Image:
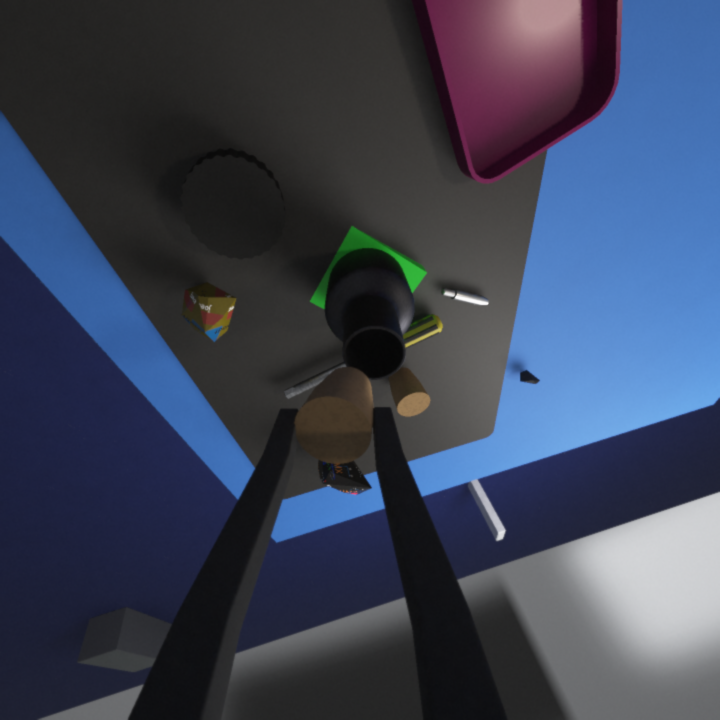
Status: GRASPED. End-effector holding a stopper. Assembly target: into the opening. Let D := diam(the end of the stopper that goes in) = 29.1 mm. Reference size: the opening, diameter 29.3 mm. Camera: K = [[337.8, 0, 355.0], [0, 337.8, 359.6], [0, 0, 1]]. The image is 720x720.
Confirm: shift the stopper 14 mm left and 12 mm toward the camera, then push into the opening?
Not yet. That move goes the wrong way. Swing the stopper's rear end 8.3° right and 11.4° away from the camera, pivoting on its leading end. Move the stopper 14 mm right and 12 mm toward the camera. Then push it straight in.
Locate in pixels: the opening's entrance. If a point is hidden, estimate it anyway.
[374, 354]
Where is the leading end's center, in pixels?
[348, 388]
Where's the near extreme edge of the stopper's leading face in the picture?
[347, 366]
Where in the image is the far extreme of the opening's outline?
[374, 378]
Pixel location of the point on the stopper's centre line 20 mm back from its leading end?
[340, 408]
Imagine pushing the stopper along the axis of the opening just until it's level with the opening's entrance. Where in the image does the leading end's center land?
[348, 375]
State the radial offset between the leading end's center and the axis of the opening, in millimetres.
18
